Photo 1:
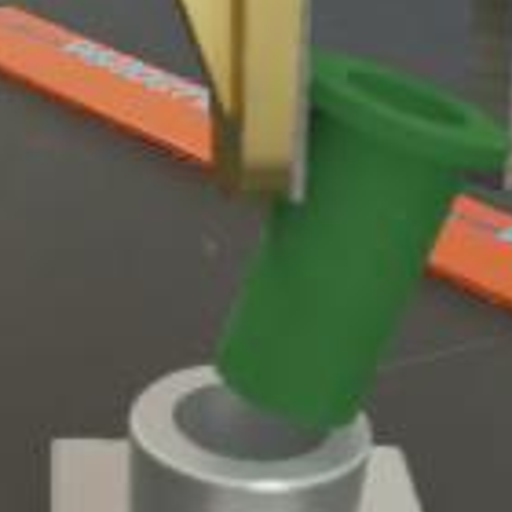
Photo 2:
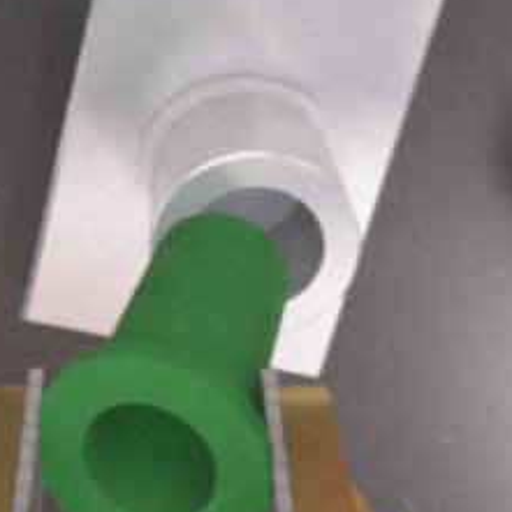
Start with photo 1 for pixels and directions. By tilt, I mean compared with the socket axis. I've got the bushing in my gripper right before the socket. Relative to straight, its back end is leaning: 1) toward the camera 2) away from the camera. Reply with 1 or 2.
2
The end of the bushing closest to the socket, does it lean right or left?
It leans left.
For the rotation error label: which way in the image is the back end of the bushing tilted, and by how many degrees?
Right, 15°
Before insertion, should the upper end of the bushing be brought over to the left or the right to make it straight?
left
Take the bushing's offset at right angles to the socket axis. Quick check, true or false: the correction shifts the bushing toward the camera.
True
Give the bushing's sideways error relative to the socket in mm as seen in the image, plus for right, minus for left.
+3.2 mm
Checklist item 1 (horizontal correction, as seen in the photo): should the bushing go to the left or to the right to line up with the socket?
Left
